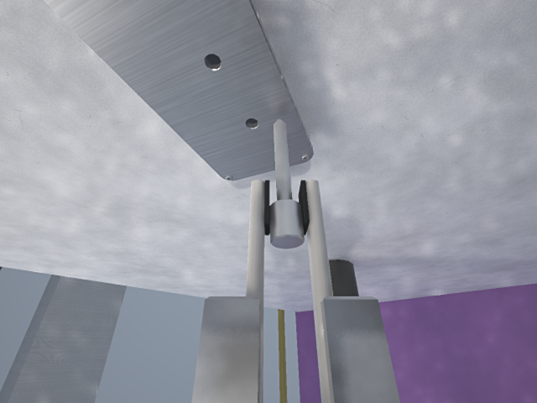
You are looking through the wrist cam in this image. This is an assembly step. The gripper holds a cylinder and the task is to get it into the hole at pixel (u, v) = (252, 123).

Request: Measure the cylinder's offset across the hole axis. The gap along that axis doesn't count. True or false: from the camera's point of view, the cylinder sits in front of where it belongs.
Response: True

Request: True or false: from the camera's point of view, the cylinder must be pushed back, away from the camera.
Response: True

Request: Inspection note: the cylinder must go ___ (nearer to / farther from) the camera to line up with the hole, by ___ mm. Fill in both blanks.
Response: Farther from, 4.5 mm

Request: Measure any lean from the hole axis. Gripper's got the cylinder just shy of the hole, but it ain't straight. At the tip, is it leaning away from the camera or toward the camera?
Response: Away

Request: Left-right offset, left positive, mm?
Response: -13.8 mm

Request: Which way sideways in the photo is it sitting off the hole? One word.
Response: right

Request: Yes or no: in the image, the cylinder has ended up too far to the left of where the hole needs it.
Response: No
